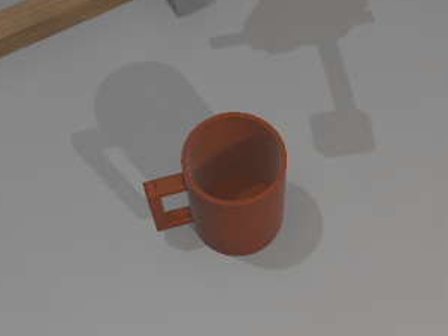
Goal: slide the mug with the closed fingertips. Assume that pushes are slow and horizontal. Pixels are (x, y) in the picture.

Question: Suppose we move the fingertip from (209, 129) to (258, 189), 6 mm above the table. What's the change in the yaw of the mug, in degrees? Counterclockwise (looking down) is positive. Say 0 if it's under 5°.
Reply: -25
